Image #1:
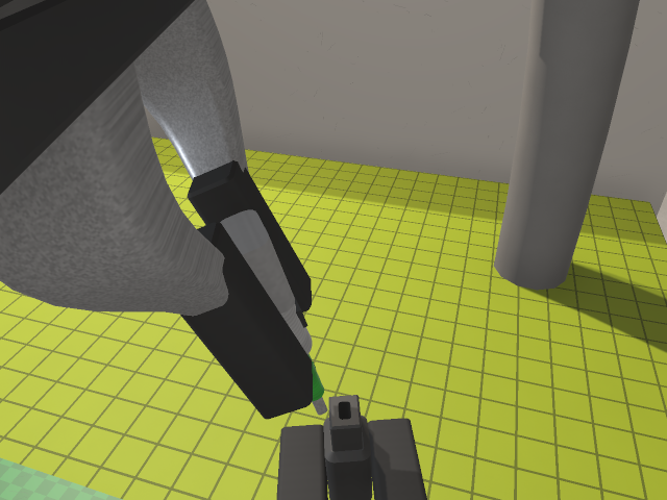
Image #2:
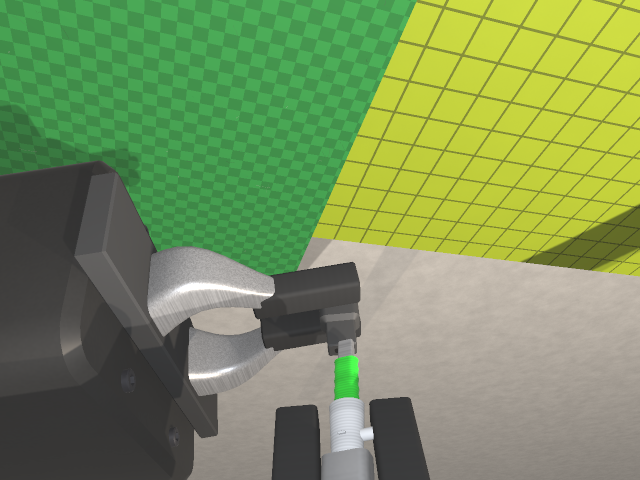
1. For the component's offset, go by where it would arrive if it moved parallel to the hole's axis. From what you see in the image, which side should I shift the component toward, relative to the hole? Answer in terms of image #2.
The left

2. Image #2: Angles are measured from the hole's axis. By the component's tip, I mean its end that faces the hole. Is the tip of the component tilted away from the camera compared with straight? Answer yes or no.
yes

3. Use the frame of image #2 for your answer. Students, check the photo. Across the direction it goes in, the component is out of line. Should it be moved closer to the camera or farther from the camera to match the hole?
Farther

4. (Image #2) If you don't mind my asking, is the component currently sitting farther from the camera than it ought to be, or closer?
closer

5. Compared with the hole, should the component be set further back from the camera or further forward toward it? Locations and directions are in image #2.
Further back

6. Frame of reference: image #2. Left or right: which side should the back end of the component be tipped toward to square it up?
Right

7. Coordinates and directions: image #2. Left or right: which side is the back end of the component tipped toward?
Left

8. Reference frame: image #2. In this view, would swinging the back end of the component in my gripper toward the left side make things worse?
Yes

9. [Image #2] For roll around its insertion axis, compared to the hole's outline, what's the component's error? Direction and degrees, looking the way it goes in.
Counterclockwise 18°

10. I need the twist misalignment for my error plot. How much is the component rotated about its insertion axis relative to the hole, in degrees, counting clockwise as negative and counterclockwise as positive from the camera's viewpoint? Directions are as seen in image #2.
18°

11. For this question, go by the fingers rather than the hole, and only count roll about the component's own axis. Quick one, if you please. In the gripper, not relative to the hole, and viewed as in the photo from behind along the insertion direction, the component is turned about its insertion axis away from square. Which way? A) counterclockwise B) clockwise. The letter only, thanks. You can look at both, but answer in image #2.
A

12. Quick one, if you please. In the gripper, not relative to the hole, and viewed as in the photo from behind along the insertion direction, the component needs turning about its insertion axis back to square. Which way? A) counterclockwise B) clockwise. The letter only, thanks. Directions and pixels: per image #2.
B
